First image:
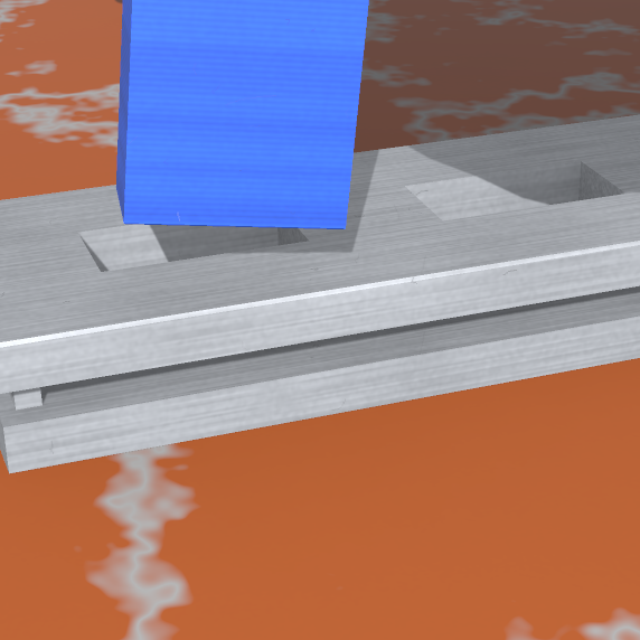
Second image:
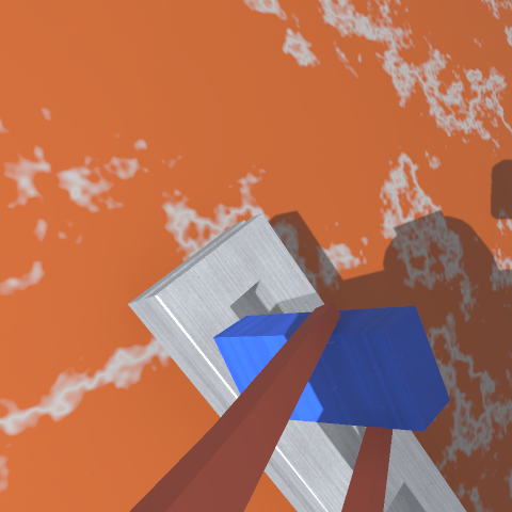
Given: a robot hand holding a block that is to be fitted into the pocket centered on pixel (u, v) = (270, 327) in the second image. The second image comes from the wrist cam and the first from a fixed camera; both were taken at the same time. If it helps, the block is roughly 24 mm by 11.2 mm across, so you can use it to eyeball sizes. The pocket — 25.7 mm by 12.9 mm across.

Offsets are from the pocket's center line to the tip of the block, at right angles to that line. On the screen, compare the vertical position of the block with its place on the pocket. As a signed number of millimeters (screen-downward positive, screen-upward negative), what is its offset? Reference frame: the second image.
+9.6 mm
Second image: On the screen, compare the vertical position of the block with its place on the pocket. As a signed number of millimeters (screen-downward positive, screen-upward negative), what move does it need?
-9.6 mm
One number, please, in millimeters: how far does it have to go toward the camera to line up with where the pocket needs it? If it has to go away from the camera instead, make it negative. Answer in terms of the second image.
-15.7 mm
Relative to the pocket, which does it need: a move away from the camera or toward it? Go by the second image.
away
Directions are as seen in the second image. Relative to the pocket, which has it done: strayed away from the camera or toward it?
toward
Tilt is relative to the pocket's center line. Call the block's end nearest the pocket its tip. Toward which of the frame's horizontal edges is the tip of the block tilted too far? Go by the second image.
Toward the top edge
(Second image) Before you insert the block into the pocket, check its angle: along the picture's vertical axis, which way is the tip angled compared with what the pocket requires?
Up
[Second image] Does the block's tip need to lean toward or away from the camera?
It needs to lean away from the camera.
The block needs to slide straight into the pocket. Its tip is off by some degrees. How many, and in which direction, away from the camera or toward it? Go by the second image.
3 degrees, toward the camera.
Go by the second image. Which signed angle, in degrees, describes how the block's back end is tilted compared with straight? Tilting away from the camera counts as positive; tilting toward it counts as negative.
+3°
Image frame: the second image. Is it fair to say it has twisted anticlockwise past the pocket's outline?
No
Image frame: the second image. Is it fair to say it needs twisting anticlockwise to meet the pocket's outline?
Yes
